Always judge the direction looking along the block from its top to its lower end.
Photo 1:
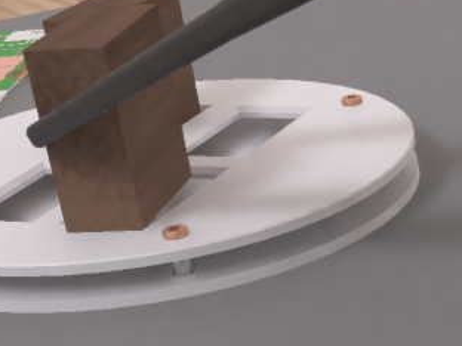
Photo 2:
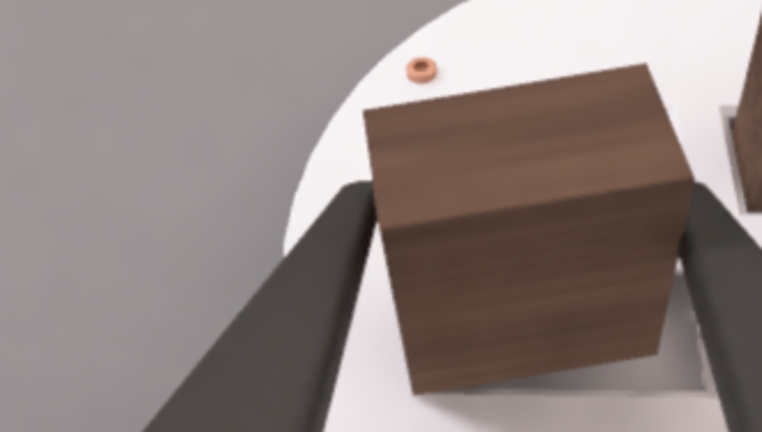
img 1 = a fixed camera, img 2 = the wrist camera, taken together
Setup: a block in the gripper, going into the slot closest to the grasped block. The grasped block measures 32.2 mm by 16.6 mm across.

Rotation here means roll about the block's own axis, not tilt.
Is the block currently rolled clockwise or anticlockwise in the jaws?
Anticlockwise
